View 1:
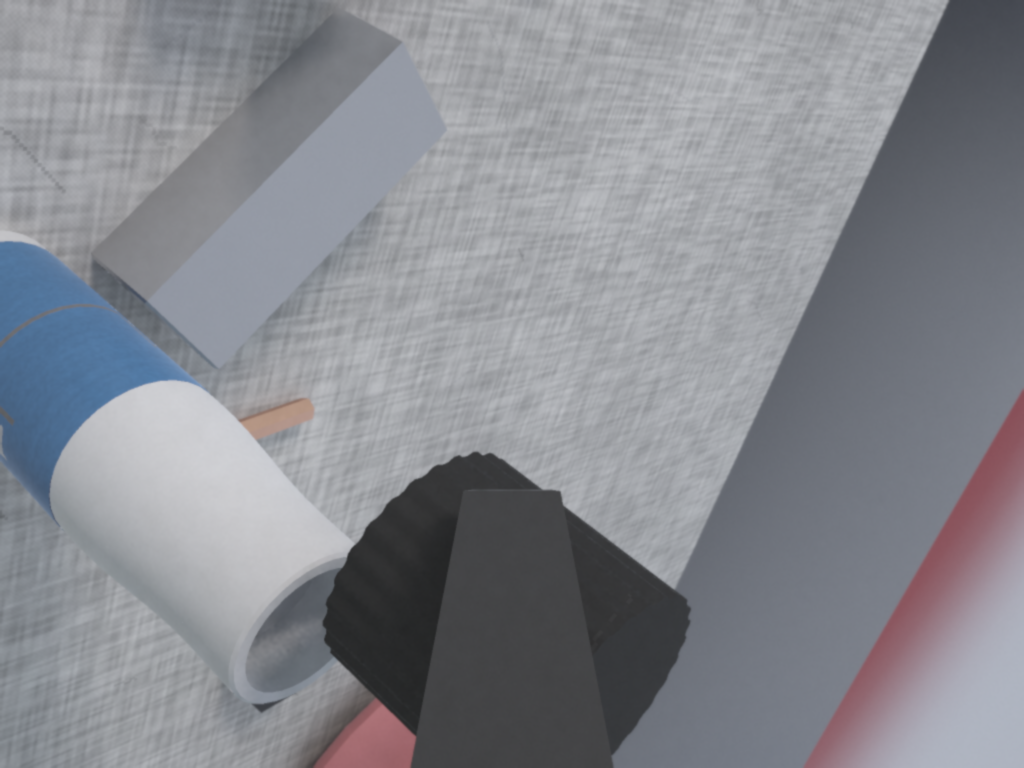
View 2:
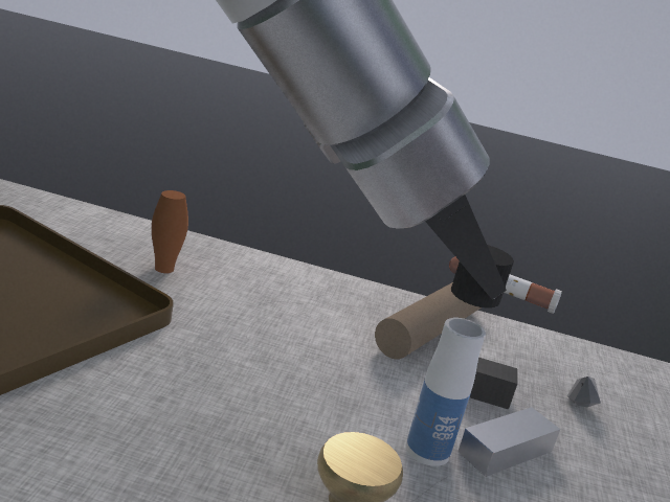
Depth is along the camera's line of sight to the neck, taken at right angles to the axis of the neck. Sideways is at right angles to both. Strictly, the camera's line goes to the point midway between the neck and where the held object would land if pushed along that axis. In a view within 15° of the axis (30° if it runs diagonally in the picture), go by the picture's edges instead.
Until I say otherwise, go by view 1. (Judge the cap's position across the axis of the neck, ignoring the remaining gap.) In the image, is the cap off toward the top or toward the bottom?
Top
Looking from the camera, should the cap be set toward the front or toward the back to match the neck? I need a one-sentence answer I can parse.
It should be set toward the back.
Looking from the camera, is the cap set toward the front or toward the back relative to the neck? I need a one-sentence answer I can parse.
It is set toward the front.
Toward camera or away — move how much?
12.5 mm away from the camera.
